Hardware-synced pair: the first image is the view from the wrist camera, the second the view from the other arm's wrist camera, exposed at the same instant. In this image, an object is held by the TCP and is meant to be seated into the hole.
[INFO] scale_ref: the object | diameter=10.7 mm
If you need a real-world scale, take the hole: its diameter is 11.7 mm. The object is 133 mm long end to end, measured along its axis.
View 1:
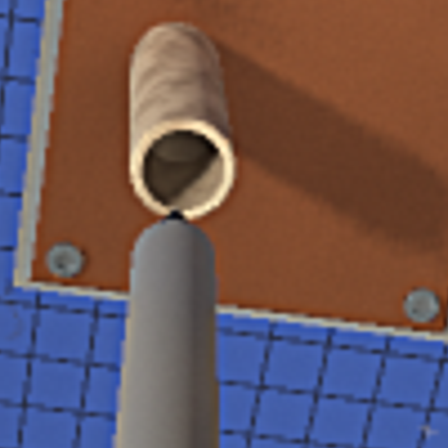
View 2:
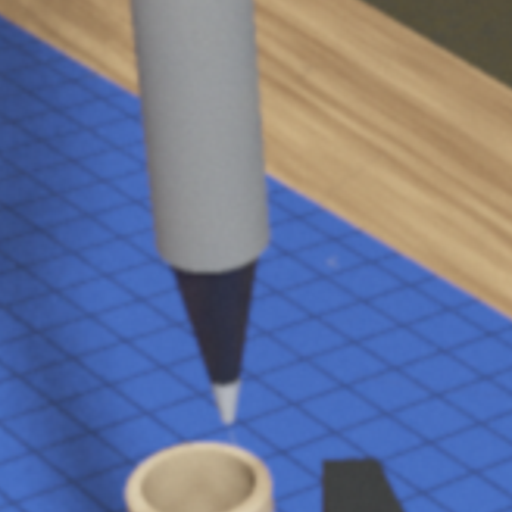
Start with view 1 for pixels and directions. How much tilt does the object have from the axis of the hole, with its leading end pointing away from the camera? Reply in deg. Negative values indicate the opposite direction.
2
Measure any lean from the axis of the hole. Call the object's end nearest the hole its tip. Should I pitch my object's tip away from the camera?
No.
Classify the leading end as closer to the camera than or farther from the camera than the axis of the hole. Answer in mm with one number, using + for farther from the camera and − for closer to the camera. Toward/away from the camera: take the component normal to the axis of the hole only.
3.7
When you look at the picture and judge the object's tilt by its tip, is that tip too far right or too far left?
The tip is too far right.
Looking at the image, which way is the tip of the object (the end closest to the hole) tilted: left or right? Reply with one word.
right
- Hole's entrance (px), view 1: (183, 170)
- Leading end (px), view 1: (175, 210)
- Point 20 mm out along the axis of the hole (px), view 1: (186, 216)
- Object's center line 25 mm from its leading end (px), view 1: (173, 269)
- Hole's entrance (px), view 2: (198, 483)
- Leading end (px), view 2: (228, 419)
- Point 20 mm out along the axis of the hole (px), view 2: (180, 314)
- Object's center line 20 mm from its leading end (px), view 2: (213, 249)
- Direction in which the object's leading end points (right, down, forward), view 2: [0.07, 0.73, 0.68]
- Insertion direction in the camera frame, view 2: [0.07, 0.76, 0.65]
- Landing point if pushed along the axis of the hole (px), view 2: (232, 470)
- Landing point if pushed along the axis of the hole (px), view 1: (174, 196)
